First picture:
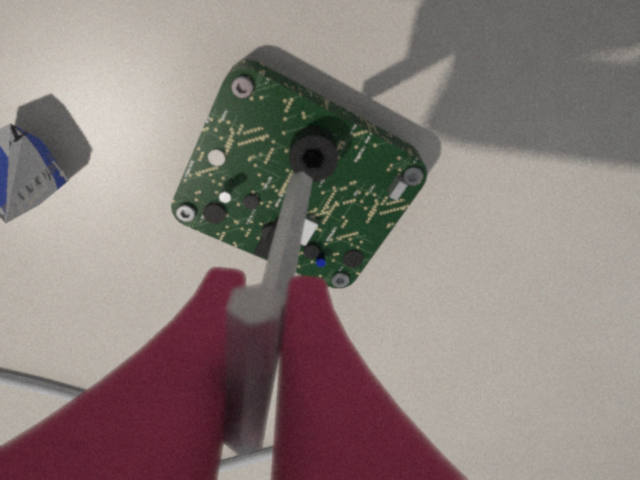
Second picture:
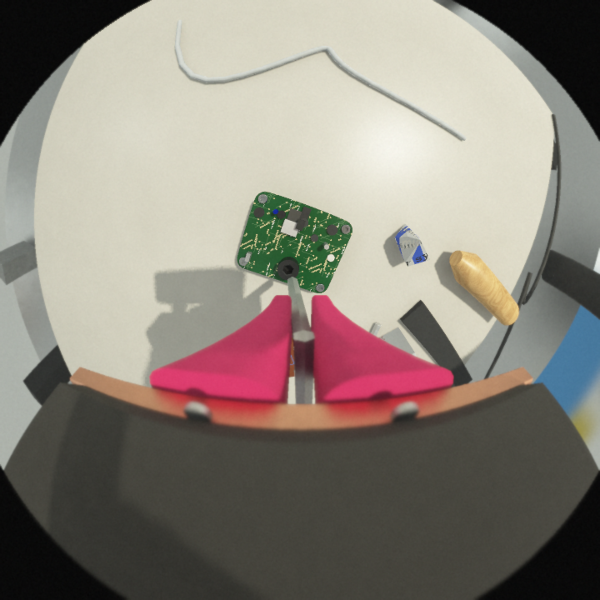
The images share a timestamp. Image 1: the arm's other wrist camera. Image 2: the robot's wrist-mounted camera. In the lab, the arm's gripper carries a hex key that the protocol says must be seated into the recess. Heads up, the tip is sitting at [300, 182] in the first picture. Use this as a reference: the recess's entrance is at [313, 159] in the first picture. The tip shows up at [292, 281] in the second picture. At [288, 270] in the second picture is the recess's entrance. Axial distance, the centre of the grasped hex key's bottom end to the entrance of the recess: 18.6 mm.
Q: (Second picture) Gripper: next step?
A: Tilt the hex key's tail end 4° left and 6° away from the camera, pivoting on its tip. Roll it 20° clockwise, as seen from its tail end. Move the hex key 3.6 mm left and 0.5 mm toward the camera. Then guide it straight in.
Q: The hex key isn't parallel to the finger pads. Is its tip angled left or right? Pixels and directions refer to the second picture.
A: left
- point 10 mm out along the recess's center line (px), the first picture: [313, 173]
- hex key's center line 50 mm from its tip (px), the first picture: [267, 327]
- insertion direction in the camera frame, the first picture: [-0.01, -0.53, 0.85]
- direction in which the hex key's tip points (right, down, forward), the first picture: [0.09, -0.60, 0.80]
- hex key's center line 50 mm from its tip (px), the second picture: [298, 318]
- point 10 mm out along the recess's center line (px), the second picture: [287, 275]
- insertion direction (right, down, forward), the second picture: [0.00, -0.46, 0.89]
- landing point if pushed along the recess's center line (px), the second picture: [293, 271]
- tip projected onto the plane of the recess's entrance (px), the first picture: [301, 154]
